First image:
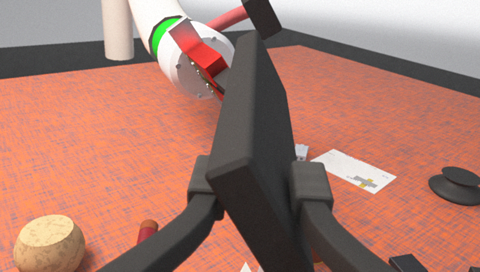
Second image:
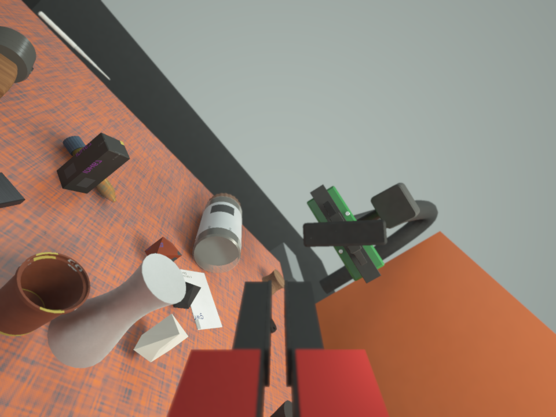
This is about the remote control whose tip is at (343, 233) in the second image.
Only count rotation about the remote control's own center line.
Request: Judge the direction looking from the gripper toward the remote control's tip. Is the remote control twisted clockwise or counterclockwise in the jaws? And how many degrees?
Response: Counterclockwise, 29°
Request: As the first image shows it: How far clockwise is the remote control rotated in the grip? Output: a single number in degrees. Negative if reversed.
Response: -29
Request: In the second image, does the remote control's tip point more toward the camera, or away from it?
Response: Toward
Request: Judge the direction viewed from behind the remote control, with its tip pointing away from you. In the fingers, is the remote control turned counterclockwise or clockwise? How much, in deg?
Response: Counterclockwise, 29°
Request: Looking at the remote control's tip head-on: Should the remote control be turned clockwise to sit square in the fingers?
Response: No
